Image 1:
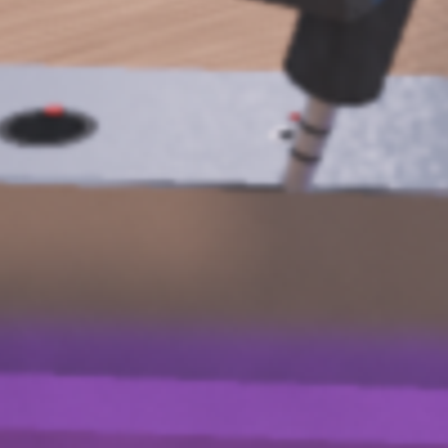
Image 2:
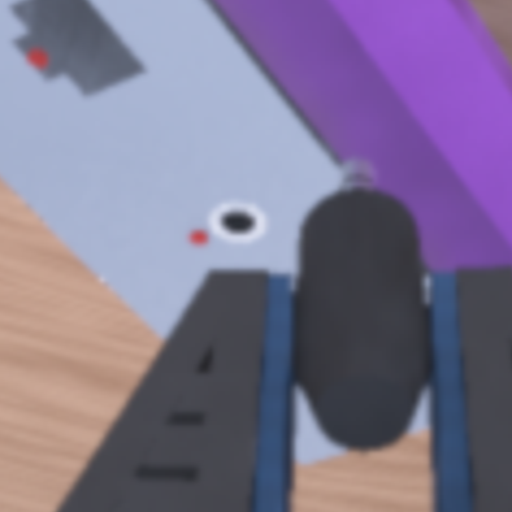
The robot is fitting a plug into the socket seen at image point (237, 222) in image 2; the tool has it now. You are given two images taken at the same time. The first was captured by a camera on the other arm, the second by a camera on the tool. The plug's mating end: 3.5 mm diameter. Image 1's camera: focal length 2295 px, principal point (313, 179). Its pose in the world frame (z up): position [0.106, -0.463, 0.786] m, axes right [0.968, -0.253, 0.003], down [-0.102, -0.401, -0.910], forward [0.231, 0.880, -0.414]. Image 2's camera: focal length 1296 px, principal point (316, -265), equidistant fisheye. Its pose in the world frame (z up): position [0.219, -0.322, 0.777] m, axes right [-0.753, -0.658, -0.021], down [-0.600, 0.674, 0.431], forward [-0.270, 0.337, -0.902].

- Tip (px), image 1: (294, 185)
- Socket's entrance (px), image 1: (295, 135)
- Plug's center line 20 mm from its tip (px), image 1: (349, 26)
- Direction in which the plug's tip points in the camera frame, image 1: [-0.28, 0.78, 0.56]
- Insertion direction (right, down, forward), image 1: [0.00, 0.91, 0.41]
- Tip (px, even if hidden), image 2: (356, 172)
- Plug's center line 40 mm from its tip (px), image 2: (364, 414)
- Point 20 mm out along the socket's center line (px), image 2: (223, 379)
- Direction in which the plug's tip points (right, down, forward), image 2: [0.01, -0.11, 0.99]
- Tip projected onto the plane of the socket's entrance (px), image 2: (356, 168)
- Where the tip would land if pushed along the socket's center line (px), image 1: (294, 190)

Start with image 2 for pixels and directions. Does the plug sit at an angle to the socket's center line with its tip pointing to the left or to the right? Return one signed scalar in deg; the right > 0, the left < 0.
0

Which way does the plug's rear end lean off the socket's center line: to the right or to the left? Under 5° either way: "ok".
ok

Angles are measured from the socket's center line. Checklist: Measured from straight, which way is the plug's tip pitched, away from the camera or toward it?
The tip is pitched 19° away from the camera.

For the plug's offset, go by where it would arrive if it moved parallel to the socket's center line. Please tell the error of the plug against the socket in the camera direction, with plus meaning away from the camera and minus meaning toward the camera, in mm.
-9 mm

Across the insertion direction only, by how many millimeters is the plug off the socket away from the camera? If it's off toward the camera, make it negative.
-9 mm

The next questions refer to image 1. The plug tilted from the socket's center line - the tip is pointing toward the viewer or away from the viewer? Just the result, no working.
Away

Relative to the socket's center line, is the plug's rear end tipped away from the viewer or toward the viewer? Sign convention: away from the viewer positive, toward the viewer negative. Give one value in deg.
-12
